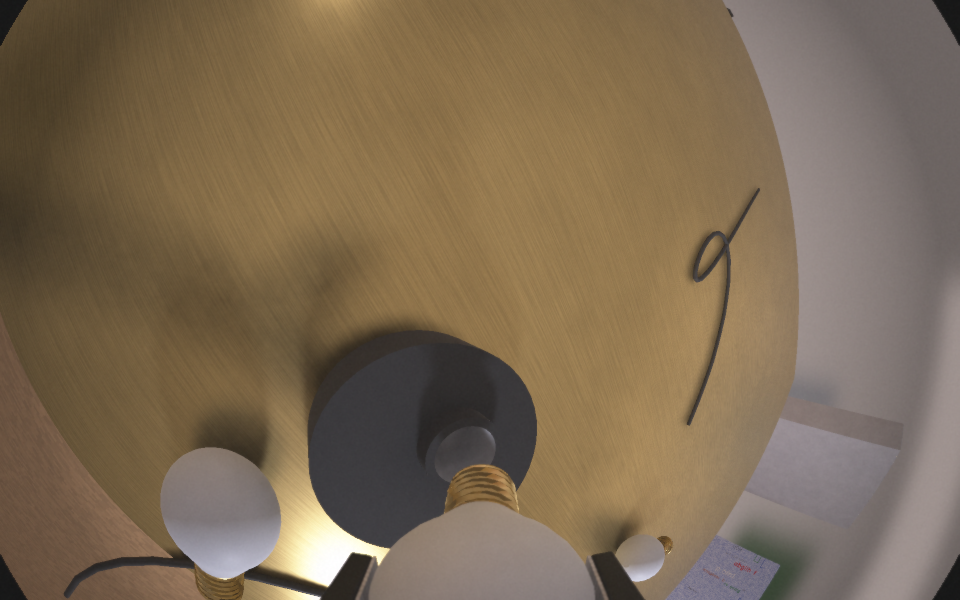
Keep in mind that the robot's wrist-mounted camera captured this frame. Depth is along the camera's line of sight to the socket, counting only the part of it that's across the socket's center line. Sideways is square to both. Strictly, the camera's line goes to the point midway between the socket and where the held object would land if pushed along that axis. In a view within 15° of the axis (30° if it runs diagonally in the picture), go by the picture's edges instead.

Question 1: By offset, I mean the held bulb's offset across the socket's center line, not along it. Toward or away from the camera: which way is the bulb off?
Away from the camera
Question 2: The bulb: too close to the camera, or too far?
Too far
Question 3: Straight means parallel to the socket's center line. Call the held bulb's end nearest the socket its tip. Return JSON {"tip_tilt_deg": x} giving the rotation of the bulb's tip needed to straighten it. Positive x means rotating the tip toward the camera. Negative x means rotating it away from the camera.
{"tip_tilt_deg": 20}
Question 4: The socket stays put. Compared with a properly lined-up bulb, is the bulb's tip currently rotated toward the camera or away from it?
The tip is rotated 20° away from the camera.
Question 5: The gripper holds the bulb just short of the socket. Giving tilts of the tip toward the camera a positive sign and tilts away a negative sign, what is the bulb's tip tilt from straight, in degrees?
-20°
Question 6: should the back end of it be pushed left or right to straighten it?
right
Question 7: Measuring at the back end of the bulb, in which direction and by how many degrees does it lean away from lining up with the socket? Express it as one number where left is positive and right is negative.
+20°
